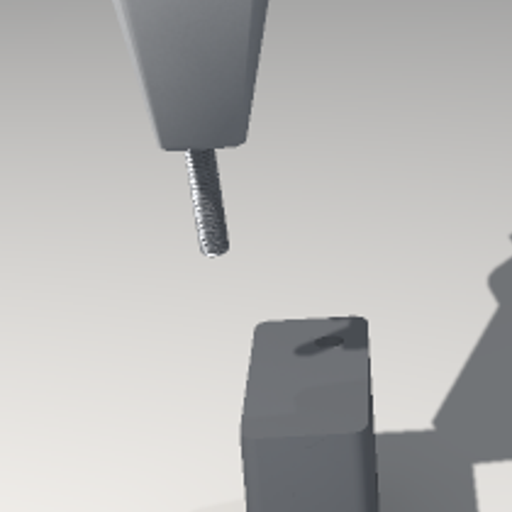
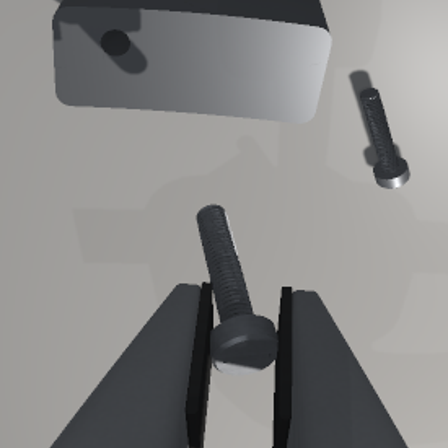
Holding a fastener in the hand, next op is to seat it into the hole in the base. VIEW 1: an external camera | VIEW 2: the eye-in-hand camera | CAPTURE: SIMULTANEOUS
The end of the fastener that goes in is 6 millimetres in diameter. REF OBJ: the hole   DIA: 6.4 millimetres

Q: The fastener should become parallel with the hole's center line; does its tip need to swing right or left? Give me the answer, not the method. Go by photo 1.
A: left

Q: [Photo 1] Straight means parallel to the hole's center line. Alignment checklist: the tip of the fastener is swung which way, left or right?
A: right

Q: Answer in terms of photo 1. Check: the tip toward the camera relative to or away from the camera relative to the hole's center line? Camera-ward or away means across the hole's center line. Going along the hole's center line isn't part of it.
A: toward

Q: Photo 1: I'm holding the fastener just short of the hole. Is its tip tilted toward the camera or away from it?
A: Away from the camera.
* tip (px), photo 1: (214, 249)
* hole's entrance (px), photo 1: (329, 341)
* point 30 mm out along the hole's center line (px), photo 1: (319, 209)
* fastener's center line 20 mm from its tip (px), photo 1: (201, 161)
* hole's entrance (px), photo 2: (115, 43)
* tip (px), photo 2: (211, 215)
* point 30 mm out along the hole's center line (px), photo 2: (89, 116)
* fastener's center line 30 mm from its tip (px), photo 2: (242, 340)
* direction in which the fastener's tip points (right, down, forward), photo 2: [-0.22, -0.80, 0.56]
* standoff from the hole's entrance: 30.8 mm
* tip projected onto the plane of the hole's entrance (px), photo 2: (214, 128)
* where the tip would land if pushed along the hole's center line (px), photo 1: (227, 392)

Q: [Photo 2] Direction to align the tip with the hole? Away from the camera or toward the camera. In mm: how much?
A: toward, 17.9 mm

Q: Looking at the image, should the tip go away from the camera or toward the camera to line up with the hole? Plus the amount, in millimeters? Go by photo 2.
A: toward, 17.9 mm
